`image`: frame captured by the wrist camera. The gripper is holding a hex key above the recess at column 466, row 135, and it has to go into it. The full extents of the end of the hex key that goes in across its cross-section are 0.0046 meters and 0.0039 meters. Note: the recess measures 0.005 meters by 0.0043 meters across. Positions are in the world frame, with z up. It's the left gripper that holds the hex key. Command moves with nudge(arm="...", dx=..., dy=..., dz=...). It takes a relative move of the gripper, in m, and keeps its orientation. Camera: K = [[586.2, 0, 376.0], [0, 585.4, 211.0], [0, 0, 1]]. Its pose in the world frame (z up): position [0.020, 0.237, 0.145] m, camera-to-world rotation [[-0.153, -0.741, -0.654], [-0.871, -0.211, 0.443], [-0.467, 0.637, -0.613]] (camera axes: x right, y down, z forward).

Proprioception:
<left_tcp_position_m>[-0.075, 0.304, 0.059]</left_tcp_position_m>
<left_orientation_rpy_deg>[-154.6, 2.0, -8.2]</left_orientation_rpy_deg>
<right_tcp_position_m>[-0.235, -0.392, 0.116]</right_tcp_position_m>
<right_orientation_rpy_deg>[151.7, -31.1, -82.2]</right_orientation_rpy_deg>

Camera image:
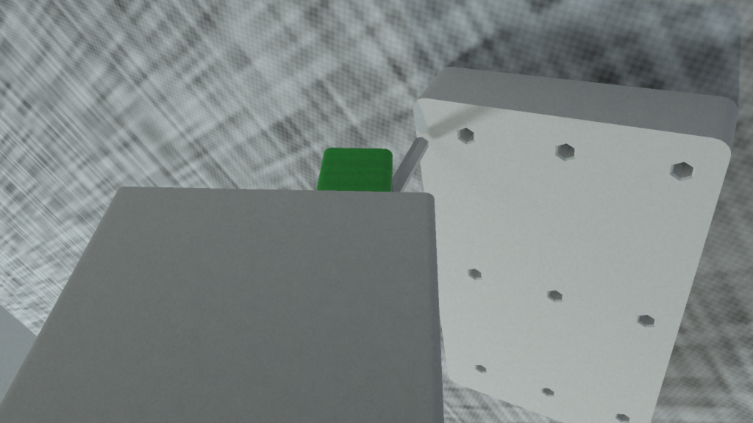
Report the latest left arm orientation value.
[-154.6, 2.0, -8.2]
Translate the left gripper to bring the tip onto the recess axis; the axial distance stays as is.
nudge(arm="left", dx=0.003, dy=-0.013, dz=0.000)
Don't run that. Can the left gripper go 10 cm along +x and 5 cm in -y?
nudge(arm="left", dx=0.100, dy=-0.050, dz=0.000)
